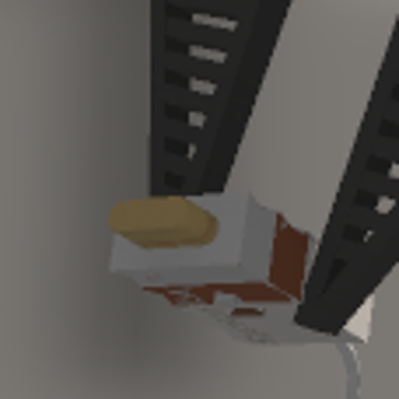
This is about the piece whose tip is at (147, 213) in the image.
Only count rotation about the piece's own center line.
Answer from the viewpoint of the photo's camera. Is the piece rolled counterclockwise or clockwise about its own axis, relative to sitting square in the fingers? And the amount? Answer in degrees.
Counterclockwise, 19°
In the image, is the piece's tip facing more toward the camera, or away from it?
Toward
